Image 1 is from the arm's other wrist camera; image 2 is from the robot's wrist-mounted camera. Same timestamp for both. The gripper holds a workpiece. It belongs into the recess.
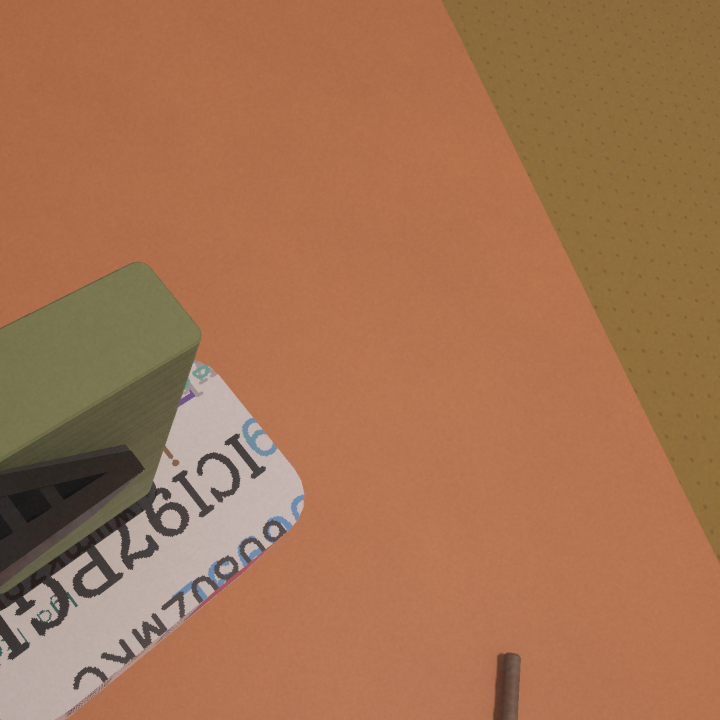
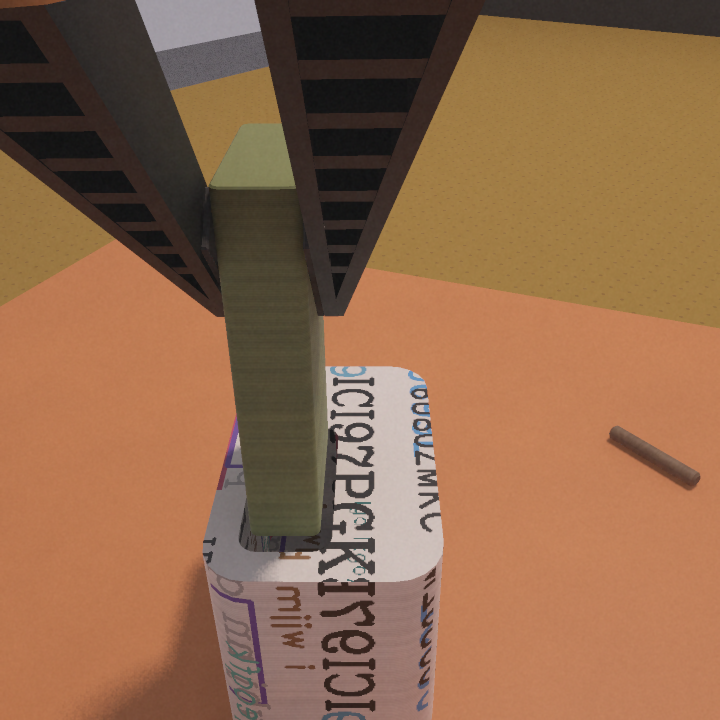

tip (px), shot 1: [59, 512]
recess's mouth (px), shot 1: [53, 517]
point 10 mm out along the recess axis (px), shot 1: [52, 504]
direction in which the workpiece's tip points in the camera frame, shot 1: [-0.33, 0.42, 0.84]
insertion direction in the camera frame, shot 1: [-0.33, 0.42, 0.84]
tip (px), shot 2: [292, 478]
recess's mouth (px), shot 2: [292, 483]
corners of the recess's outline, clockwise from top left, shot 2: [260, 427], [339, 427], [331, 552], [235, 552]
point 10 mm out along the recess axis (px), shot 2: [289, 447]
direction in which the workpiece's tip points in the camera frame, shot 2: [0.01, 0.84, 0.54]
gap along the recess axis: 0.2 mm
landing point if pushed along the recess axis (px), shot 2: [292, 479]
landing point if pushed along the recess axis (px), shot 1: [59, 513]
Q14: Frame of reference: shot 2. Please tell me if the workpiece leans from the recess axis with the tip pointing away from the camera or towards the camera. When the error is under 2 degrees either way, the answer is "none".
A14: none
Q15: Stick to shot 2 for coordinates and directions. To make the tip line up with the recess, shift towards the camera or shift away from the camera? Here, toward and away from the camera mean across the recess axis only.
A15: towards
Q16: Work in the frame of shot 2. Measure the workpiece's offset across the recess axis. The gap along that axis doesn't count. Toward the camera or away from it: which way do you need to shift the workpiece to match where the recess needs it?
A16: Toward
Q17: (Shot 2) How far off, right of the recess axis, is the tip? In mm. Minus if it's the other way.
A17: 0.1
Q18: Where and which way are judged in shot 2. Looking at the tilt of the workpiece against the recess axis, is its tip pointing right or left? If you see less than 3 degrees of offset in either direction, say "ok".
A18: ok
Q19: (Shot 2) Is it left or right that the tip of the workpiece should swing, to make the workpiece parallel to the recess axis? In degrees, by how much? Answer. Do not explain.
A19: 0 degrees
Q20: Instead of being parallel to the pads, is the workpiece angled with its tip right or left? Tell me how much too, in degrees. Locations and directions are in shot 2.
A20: 0 degrees
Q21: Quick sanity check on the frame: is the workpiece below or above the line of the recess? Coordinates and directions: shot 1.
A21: Above
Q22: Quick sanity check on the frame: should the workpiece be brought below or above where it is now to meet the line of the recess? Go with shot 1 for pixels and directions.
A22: Below
